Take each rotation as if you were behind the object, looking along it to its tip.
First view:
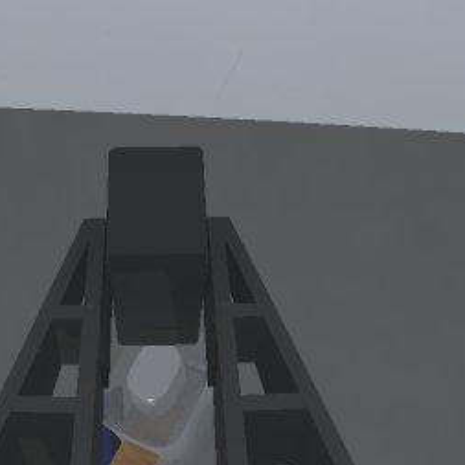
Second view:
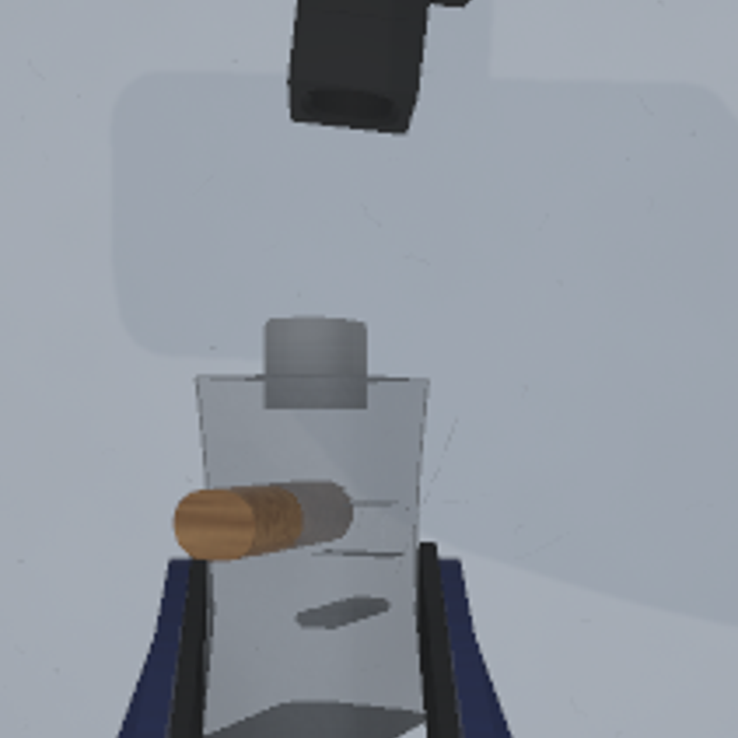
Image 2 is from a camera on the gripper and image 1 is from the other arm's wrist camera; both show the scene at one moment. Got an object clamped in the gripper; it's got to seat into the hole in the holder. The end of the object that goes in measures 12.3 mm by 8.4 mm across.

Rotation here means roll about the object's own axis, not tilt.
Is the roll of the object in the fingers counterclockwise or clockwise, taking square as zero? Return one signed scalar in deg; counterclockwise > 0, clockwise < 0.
27

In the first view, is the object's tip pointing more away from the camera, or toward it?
Toward
